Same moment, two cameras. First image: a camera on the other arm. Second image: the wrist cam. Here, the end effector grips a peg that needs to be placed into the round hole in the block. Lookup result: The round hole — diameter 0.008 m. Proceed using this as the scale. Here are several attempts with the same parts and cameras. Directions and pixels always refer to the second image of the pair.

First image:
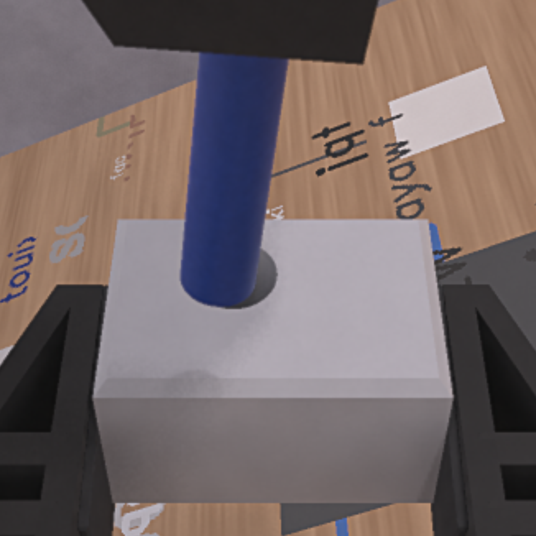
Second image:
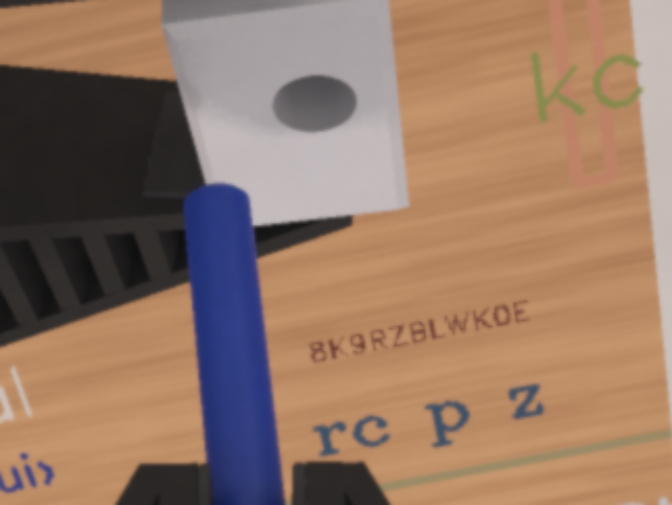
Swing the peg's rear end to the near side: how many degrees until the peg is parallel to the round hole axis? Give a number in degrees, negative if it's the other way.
+6
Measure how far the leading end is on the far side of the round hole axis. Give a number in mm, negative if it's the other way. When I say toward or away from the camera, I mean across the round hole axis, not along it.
+0.2
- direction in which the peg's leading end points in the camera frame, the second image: [-0.10, -0.85, 0.51]

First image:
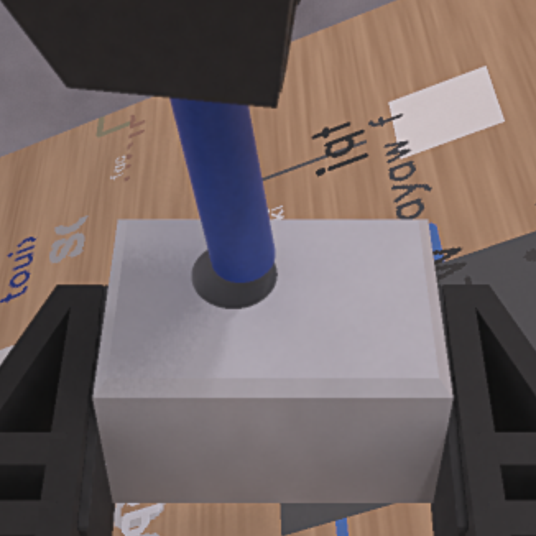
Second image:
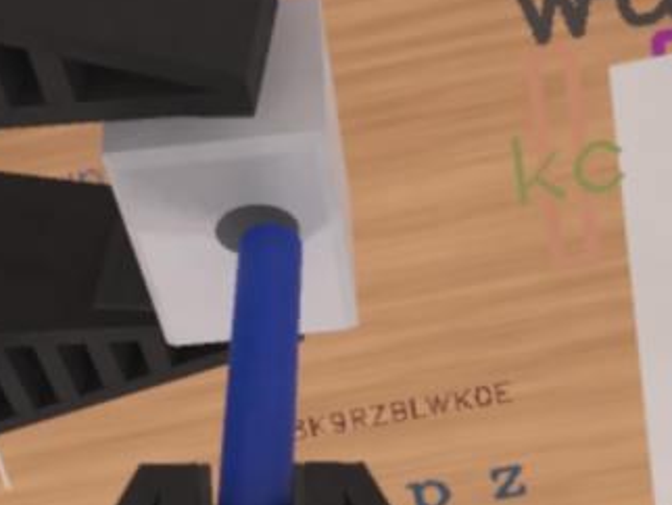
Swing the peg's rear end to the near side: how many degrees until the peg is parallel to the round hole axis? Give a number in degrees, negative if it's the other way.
-6
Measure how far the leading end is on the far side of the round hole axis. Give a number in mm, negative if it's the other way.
+0.7
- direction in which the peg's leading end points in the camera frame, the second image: [0.06, -0.71, 0.70]

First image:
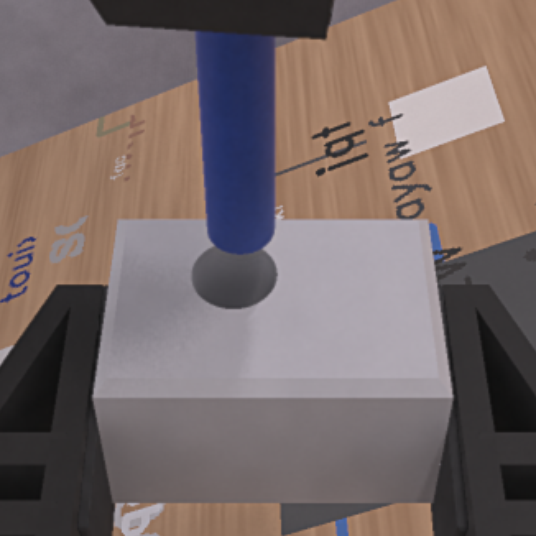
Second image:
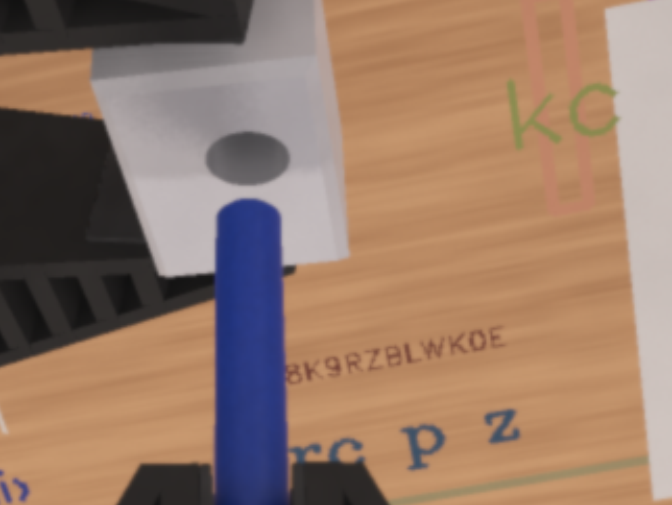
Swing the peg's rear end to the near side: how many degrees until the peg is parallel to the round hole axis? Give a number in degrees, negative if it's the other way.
0
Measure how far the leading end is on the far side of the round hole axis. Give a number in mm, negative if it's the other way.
+0.7
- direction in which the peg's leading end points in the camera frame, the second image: [-0.01, -0.80, 0.60]

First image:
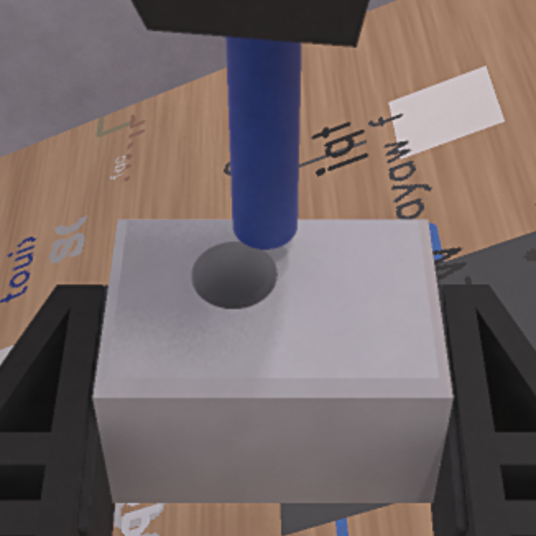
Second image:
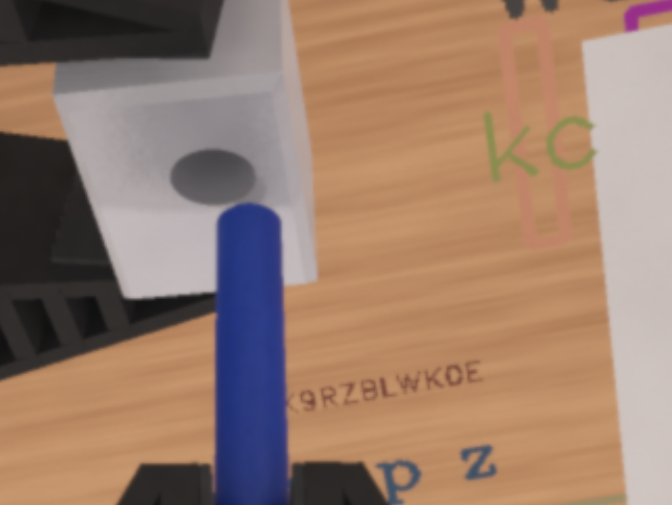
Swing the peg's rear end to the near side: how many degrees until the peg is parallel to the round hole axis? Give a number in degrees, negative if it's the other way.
0
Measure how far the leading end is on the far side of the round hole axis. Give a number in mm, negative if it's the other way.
+2.4
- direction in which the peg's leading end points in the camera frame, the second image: [0.00, -0.79, 0.62]
